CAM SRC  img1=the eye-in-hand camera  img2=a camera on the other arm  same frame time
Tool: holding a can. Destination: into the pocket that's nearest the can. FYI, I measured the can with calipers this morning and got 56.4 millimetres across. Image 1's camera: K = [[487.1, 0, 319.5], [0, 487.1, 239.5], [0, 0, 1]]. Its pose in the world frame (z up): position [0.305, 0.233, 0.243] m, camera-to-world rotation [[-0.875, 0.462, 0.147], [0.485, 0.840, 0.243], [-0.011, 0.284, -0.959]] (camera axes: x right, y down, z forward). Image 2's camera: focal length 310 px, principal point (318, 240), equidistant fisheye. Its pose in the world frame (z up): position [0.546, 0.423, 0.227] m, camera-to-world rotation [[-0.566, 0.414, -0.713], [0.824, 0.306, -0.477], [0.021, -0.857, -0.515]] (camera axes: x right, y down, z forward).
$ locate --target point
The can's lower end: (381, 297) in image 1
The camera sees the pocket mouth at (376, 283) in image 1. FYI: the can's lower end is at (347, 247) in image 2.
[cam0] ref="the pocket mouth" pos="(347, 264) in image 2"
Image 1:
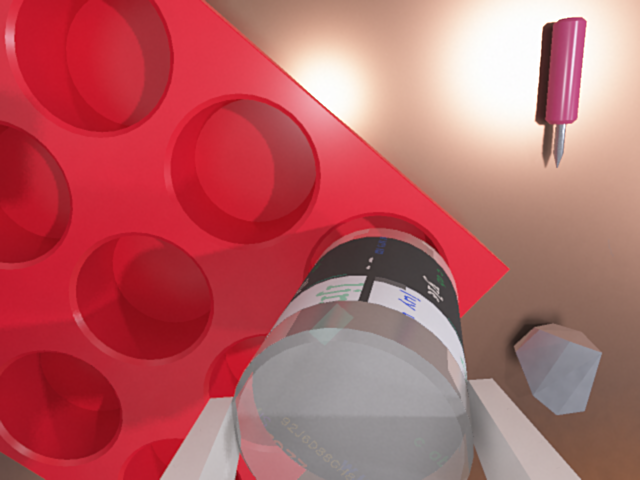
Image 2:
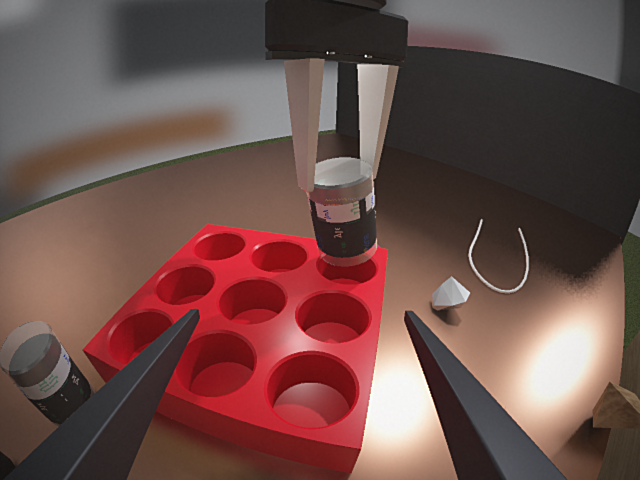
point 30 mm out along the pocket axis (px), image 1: (384, 314)
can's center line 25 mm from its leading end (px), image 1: (373, 327)
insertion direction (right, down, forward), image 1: [0.01, -0.28, 0.96]
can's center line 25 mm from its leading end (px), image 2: (345, 226)
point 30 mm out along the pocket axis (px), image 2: (349, 238)
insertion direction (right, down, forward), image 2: [-0.02, 0.86, 0.51]
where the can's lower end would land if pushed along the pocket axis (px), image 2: (346, 263)
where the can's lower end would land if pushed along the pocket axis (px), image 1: (376, 279)

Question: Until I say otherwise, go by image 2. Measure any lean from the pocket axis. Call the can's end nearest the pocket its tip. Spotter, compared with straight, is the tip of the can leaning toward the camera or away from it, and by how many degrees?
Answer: Away from the camera, 8°

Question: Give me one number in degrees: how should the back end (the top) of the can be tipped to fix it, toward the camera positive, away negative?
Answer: -8°

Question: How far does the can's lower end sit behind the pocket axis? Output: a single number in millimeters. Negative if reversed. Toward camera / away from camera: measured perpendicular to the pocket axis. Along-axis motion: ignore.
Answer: 1.5

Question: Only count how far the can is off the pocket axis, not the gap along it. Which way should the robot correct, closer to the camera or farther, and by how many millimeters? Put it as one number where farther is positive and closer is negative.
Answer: -1.5 mm

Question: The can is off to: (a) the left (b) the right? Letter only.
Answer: a

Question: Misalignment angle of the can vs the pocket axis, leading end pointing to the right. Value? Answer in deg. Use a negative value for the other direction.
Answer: 9

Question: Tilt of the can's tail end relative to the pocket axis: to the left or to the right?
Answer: left
